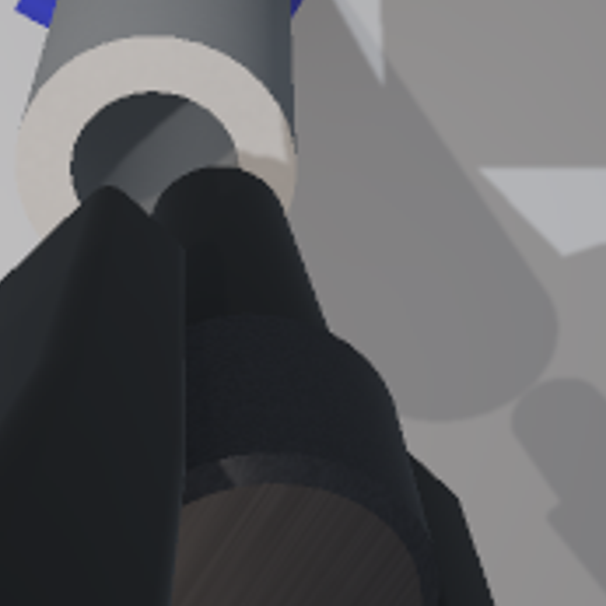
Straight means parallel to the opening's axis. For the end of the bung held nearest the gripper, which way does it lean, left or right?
right
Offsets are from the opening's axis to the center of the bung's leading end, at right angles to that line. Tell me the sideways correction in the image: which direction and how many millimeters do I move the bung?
Left, 5 mm
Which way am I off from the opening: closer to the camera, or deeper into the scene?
Closer to the camera.
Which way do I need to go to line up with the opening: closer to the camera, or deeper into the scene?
Deeper into the scene.
